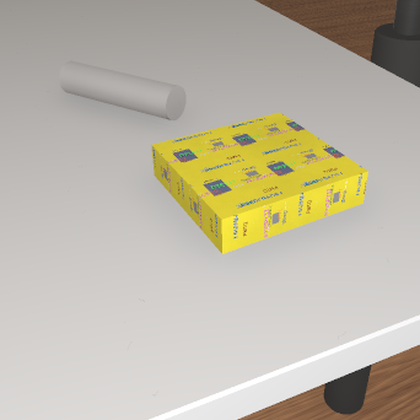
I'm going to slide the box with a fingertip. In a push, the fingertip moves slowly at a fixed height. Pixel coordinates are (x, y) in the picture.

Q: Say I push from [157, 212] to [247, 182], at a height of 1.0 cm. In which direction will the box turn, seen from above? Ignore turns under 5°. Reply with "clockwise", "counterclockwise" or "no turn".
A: no turn
